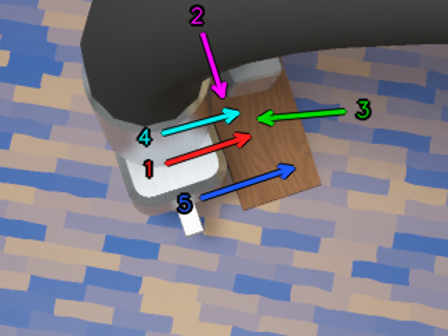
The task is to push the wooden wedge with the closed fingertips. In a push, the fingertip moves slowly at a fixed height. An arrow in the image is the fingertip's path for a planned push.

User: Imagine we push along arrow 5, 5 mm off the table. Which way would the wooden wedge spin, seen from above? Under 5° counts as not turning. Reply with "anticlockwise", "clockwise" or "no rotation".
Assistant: anticlockwise
